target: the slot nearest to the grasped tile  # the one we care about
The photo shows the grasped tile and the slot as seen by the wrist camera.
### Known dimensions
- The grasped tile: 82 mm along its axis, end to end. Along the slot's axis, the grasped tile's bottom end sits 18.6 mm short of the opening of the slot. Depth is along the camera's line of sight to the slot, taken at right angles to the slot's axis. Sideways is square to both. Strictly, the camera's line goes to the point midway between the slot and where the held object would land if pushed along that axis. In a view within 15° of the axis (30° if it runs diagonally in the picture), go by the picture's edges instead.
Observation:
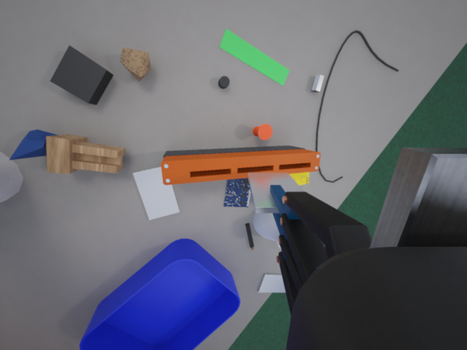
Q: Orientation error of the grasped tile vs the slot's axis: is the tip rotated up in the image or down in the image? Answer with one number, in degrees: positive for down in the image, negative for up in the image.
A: -11
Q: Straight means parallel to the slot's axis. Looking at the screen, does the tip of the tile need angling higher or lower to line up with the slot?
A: Lower
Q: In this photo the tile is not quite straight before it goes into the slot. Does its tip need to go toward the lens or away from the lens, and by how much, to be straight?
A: Toward the lens, 11°
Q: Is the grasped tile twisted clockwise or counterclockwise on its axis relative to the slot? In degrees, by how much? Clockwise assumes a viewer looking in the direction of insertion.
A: 0 degrees
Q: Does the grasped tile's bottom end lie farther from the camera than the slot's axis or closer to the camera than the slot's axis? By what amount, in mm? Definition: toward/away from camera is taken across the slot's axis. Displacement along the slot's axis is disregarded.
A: Farther, 7.4 mm
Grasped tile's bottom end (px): (267, 174)
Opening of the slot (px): (256, 169)
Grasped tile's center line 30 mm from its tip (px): (272, 184)
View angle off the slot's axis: 27 degrees
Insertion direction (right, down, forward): [-0.27, -0.26, 0.93]
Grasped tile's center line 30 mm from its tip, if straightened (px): (280, 182)
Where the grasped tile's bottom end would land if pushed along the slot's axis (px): (261, 170)
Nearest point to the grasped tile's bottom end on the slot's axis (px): (262, 173)
